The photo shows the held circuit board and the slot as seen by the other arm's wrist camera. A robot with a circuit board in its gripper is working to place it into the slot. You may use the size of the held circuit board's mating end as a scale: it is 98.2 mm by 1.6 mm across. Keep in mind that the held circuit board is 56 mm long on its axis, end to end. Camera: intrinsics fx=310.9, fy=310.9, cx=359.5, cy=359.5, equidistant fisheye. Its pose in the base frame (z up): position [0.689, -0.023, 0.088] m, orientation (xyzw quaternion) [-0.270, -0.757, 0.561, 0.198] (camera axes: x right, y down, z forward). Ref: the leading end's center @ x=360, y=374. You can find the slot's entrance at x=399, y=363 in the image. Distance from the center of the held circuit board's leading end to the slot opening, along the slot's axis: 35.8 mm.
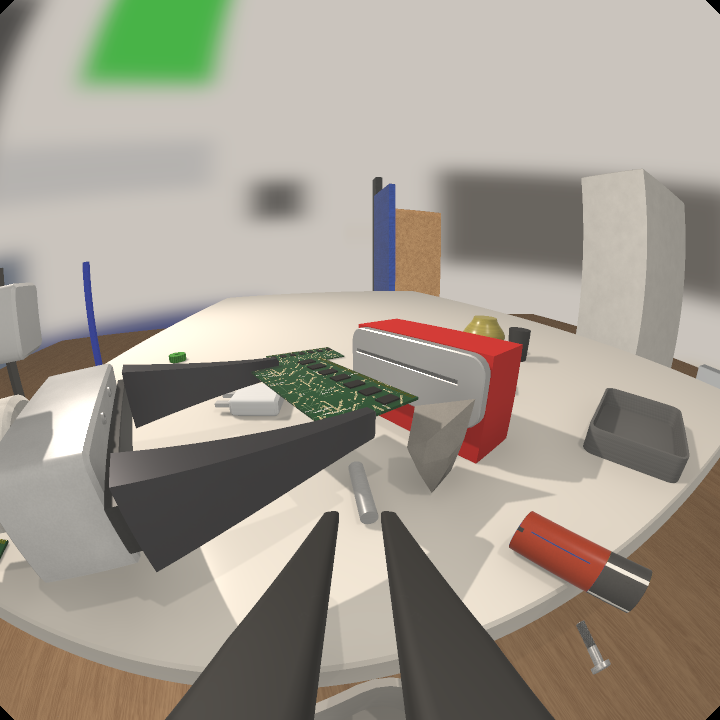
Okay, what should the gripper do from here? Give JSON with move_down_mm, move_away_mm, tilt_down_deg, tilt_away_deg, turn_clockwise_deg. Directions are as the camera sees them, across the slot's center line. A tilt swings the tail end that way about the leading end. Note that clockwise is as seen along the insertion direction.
{"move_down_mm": 0.1, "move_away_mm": -0.4, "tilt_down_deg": 0, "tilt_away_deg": 0, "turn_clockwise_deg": 0}

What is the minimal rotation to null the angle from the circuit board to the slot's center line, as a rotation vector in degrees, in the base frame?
[0, 0, 0]

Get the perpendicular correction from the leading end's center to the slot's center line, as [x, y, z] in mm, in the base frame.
[0.0, 0.4, 0.1]

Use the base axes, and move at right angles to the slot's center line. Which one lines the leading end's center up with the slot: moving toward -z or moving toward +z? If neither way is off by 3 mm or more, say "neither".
neither

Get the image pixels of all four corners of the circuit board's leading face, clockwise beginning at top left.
x=322, y=357, x=415, y=395, x=414, y=398, x=322, y=359

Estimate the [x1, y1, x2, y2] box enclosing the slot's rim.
[358, 348, 455, 384]

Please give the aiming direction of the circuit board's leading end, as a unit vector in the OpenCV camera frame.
[0.78, -0.18, 0.60]

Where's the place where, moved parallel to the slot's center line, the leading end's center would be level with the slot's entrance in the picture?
x=399, y=363
